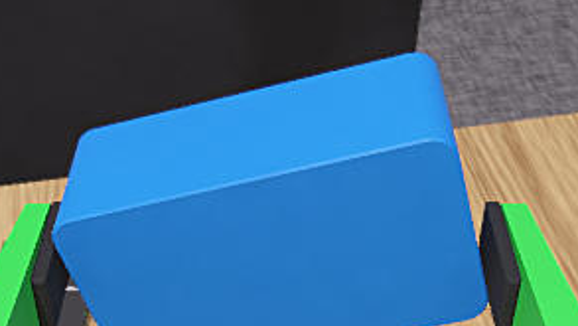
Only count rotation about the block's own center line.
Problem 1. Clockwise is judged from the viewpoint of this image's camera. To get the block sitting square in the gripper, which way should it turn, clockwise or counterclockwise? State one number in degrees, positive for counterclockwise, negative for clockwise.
-15.6
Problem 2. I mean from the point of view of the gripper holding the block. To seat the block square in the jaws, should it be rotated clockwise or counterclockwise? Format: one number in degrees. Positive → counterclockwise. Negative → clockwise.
-15.6
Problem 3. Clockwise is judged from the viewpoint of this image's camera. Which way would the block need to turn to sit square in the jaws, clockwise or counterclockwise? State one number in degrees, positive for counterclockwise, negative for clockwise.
-15.6
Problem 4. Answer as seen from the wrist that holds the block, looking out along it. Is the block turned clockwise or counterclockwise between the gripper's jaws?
Counterclockwise
